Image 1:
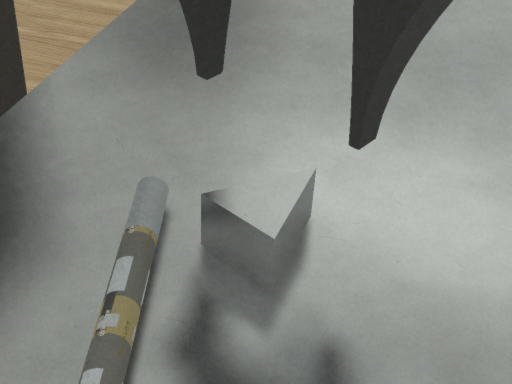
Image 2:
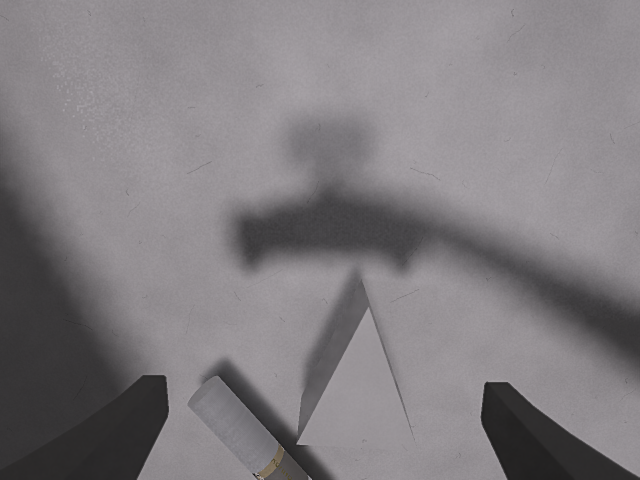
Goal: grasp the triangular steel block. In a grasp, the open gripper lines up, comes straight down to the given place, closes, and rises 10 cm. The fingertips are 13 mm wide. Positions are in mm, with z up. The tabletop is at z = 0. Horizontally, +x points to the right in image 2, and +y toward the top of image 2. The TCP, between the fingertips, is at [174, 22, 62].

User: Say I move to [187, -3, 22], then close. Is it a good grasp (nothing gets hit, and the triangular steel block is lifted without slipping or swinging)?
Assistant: Yes

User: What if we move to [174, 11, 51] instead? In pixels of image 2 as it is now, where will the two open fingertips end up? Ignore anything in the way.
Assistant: [185, 402] and [464, 408]

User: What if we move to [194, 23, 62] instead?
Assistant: [240, 391] and [558, 397]

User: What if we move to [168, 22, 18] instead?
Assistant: [196, 324] and [422, 328]

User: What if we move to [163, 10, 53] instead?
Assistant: [145, 412] and [428, 418]
